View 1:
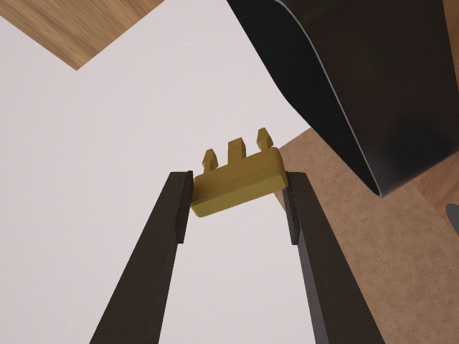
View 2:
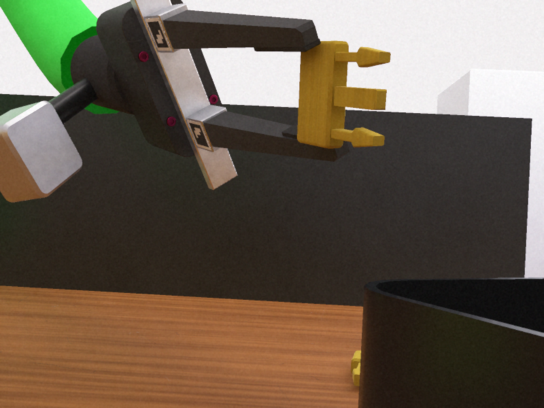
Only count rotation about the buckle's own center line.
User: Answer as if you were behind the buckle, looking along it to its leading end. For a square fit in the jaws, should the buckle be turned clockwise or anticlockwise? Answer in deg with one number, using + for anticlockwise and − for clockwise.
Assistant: -24
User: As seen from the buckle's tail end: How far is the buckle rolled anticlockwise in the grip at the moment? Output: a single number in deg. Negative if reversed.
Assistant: 24
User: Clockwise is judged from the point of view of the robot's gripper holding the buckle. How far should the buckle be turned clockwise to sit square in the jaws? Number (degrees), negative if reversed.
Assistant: 24
